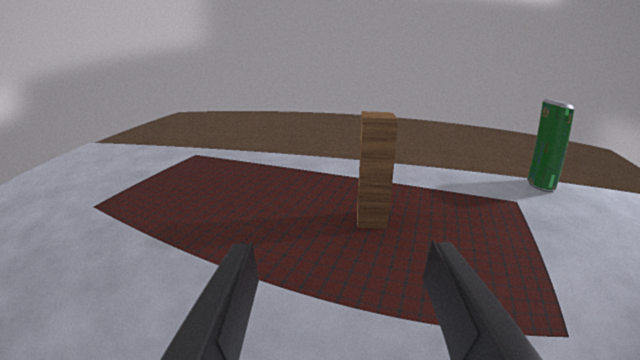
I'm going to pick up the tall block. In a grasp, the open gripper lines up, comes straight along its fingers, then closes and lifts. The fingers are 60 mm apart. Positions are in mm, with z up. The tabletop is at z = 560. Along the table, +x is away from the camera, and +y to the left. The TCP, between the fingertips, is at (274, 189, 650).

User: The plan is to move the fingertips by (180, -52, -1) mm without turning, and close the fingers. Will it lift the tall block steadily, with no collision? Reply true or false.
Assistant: true

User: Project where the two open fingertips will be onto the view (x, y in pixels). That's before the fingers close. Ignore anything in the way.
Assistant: (352, 132) and (414, 133)

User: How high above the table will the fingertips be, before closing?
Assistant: 89 mm

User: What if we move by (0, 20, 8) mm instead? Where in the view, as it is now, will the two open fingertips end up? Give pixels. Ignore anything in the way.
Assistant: (198, 240) and (375, 244)

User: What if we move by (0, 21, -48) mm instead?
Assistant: (228, 337) and (359, 342)
